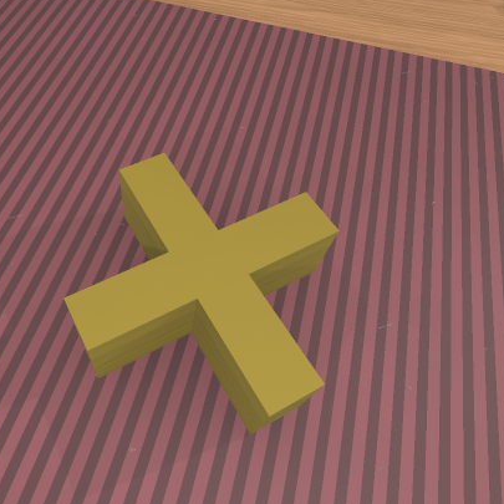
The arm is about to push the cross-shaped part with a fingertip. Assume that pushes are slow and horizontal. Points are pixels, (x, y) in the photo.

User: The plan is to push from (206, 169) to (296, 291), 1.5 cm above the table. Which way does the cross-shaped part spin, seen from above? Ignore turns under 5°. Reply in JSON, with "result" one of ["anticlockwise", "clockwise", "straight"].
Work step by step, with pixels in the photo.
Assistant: In the photo, it goes mostly down.
The center of mass is at (204, 283).
The push's line passes right of the center of mass.
Pushing down, right of the center of mass, turns it clockwise.
Answer: {"result": "clockwise"}
